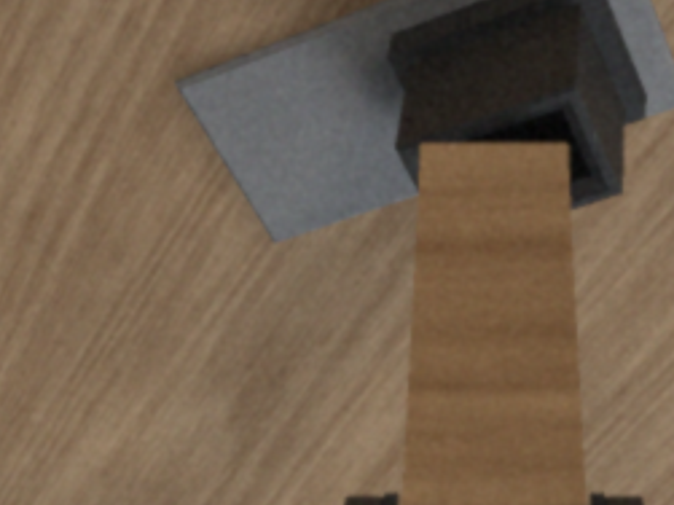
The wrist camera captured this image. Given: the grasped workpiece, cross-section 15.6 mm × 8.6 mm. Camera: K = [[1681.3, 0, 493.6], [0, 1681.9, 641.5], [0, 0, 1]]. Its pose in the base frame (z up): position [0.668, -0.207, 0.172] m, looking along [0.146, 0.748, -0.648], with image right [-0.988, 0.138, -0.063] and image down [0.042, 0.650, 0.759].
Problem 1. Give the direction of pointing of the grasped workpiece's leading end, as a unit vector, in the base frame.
[0.07, 0.02, -1.00]
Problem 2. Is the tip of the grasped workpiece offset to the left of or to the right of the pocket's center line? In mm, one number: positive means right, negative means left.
-1.7
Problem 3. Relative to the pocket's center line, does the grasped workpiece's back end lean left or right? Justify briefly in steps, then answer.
Leading end at (494, 176)
30 mm back along its center line: (494, 348)
If it were straight, that would be at (474, 354)
The difference has a component of 18.8 px right
At about 10.27 px/mm, that's 18.8 / 10.27 = 1.8 mm
Its back end leans asin(1.8 / 30) = 3° that way, so its leading end points left
=> right
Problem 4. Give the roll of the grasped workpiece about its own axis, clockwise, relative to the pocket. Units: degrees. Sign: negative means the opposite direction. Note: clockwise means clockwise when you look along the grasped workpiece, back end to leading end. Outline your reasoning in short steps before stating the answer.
Across its leading end, its midline runs from (427, 176) to (560, 176)
Matched to the pocket, that would run from (433, 199) to (555, 152)
So it's rolled about 23° clockwise
=> 23
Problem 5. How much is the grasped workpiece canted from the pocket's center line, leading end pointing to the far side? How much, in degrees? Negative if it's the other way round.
2
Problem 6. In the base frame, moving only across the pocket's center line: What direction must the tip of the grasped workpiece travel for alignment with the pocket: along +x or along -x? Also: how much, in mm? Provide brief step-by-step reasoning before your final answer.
Move right ≈ 1.7 mm, along [-0.97, 0.22, 0.00]
Move to the far side ≈ 4.1 mm, along [0.22, 0.97, 0.00]
x: 1.7 × -0.97 + 4.1 × 0.22 = -0.7 mm
=> 0.7 mm -x
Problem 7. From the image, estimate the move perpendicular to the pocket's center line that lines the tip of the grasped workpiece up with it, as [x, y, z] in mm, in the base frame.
[-0.7, 4.3, 0.0]
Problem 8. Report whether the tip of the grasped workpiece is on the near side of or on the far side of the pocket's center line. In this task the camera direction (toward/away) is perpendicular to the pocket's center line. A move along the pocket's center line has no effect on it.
near side
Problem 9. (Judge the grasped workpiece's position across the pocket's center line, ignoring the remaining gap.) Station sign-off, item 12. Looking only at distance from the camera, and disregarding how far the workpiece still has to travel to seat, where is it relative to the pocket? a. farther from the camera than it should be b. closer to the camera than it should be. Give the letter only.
b
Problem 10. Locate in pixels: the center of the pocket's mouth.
(509, 173)
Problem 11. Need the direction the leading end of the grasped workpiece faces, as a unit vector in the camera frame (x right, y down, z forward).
[0.00, -0.74, 0.67]
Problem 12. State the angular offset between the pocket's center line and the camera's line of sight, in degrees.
34
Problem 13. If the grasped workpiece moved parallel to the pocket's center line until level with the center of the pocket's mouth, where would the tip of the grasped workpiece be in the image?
(498, 140)
